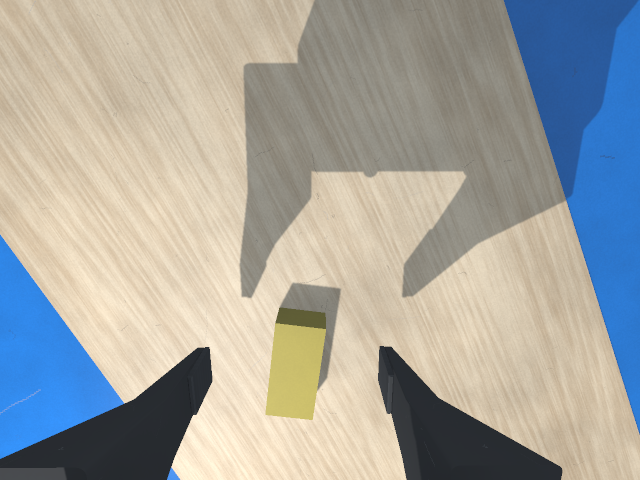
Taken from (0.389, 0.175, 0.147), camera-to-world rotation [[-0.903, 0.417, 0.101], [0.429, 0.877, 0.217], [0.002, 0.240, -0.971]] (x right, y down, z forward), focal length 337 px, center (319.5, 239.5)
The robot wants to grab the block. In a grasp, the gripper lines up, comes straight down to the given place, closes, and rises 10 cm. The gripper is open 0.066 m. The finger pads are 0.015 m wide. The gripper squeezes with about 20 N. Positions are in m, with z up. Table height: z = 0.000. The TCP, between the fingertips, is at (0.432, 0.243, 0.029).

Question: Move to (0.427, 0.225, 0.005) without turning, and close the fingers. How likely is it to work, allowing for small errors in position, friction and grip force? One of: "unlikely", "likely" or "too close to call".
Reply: unlikely
